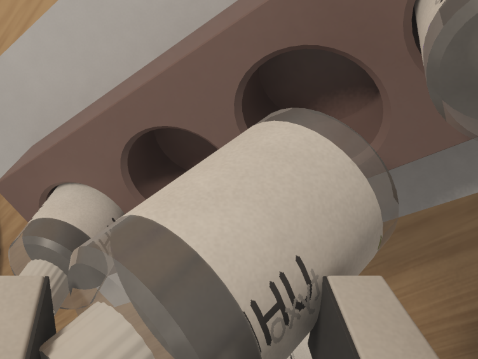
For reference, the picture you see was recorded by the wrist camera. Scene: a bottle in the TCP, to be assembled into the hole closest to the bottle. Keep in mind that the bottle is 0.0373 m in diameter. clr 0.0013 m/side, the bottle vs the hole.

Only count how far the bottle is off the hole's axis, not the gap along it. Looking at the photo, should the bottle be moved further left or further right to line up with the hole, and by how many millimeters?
Further left, 6 mm

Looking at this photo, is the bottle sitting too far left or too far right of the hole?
It's sitting too far right.

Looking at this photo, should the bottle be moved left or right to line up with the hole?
It should be moved left.

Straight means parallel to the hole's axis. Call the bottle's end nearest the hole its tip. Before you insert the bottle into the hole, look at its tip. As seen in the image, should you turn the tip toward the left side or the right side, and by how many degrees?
The left side, 26 degrees

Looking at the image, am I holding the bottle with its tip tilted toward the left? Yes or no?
No

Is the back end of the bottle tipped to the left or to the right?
left

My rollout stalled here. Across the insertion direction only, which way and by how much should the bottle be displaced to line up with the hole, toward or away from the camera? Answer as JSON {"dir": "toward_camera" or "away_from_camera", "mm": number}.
{"dir": "away_from_camera", "mm": 5}

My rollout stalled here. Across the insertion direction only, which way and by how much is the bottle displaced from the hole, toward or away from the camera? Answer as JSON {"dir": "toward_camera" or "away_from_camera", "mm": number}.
{"dir": "toward_camera", "mm": 5}

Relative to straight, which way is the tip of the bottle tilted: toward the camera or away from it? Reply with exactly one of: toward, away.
toward
